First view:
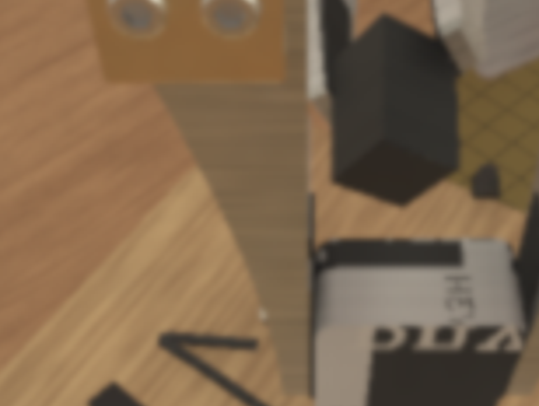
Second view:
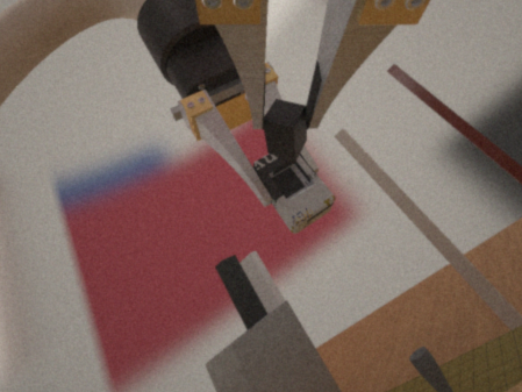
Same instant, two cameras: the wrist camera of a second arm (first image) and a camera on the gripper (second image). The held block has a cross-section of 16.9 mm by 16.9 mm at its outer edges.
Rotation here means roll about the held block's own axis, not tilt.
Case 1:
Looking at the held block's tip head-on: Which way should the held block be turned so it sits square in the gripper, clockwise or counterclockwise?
Clockwise

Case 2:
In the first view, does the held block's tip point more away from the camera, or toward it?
Toward
